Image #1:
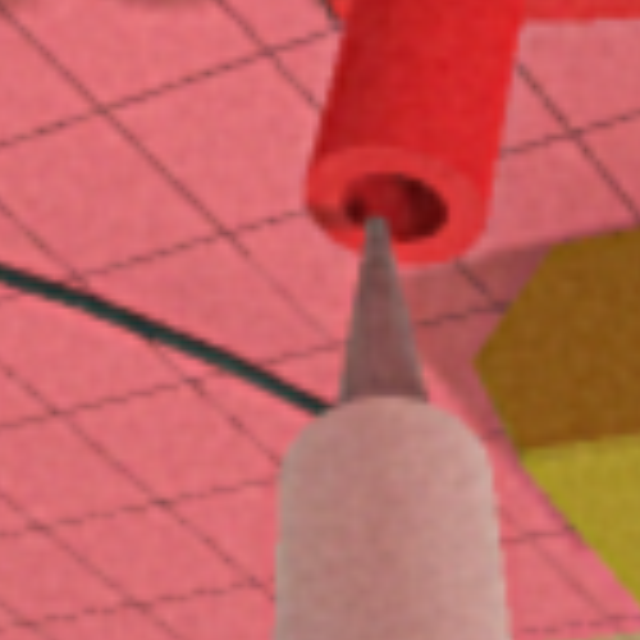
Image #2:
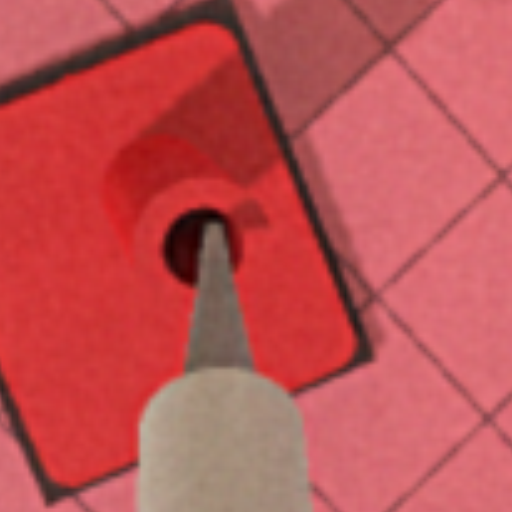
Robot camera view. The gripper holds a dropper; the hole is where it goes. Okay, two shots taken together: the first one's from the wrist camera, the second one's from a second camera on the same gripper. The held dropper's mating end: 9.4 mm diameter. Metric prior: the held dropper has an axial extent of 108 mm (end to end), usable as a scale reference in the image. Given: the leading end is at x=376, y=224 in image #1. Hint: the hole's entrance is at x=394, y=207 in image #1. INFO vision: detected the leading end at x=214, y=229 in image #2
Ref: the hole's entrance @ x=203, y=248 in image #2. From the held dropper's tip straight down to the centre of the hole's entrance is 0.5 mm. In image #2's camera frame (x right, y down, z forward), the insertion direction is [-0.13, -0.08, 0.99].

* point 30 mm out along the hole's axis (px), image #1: x=334, y=488
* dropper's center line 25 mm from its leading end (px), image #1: x=382, y=383
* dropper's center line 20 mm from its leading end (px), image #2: x=217, y=326
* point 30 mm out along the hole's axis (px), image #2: x=246, y=303
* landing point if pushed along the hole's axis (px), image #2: x=213, y=228
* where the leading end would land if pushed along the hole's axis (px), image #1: x=377, y=219

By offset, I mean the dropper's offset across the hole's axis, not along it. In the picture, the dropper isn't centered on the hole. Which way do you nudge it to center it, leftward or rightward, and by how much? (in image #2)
Leftward, 1.2 mm

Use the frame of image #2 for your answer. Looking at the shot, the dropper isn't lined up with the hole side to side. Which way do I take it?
Left

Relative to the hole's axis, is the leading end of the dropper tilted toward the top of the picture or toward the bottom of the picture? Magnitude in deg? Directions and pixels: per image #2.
up, 22 degrees

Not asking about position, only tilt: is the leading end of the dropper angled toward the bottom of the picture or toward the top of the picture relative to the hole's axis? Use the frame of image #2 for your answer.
up

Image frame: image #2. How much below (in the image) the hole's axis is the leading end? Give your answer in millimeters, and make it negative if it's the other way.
-2.4

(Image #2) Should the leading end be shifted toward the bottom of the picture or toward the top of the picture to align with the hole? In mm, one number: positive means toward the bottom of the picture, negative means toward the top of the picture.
+2.4

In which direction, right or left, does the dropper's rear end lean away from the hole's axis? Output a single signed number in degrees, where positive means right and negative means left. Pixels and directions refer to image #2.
-7
